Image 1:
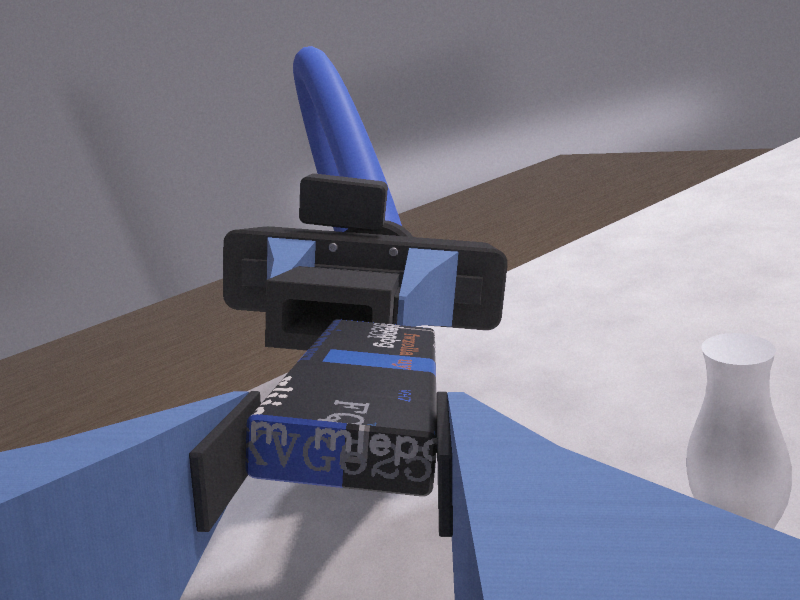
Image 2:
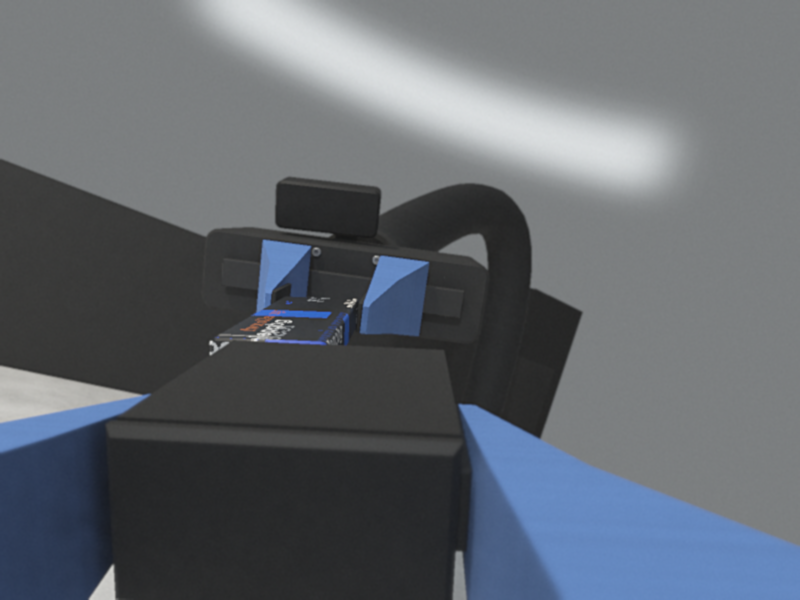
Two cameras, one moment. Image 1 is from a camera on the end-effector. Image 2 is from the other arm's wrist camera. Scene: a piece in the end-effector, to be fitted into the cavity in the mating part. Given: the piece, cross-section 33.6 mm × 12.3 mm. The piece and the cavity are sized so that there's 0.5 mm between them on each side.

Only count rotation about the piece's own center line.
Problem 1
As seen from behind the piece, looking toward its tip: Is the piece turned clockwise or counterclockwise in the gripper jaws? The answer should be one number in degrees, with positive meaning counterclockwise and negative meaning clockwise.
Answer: -6
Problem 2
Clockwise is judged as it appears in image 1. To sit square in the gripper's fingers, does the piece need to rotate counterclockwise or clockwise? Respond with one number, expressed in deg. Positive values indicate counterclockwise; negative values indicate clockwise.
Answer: +6
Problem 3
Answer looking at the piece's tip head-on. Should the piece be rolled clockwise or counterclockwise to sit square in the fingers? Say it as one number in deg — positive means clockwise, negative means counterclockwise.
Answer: +6
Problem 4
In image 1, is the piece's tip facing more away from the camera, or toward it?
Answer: away
